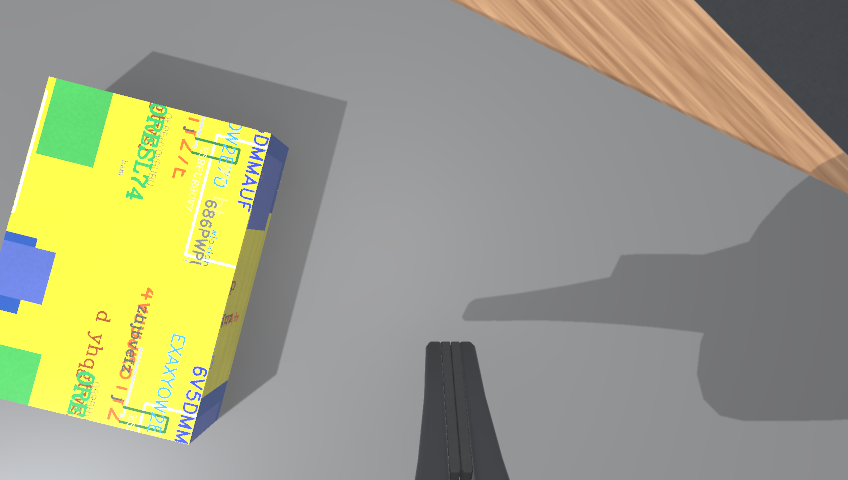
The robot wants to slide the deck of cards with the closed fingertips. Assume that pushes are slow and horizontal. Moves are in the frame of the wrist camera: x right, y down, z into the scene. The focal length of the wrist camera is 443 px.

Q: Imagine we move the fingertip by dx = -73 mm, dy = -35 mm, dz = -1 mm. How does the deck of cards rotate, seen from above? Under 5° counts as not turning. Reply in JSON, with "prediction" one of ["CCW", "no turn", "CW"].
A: {"prediction": "CCW"}

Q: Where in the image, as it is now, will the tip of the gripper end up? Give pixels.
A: (180, 217)

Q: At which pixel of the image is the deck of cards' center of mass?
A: (138, 259)

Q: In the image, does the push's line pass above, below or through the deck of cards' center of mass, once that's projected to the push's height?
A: Above it

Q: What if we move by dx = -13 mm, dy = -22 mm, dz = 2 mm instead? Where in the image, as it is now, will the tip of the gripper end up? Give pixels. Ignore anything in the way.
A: (402, 267)

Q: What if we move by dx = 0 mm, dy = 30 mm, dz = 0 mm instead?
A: (449, 457)
